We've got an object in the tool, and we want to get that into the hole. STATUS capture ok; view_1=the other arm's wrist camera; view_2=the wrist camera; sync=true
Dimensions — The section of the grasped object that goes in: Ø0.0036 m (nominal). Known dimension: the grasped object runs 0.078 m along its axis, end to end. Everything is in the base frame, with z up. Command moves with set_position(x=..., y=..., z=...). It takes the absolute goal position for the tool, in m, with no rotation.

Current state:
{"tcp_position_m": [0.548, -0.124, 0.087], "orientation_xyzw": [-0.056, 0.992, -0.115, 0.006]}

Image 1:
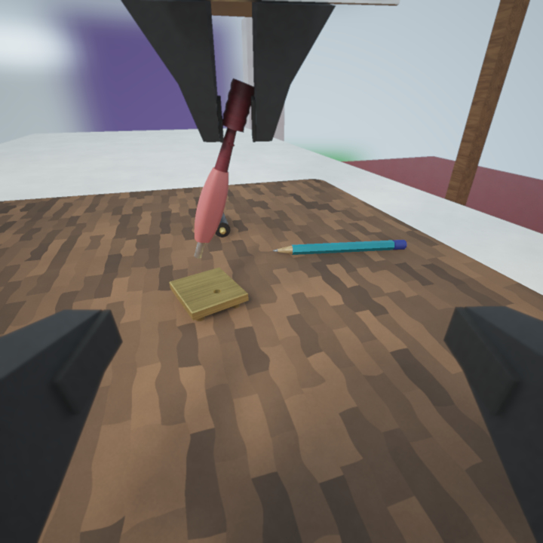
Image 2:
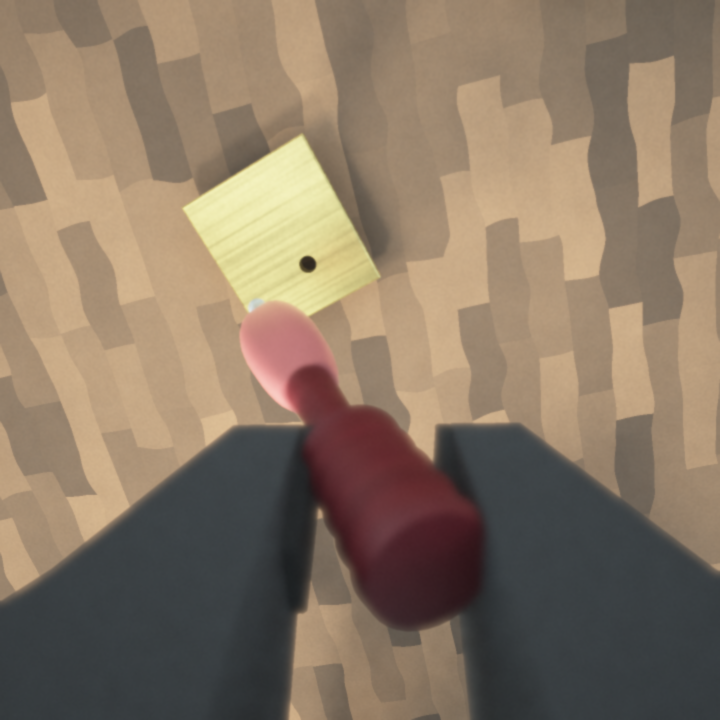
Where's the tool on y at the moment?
-0.124 m
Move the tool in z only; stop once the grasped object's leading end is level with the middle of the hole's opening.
set_position(x=0.548, y=-0.124, z=0.063)
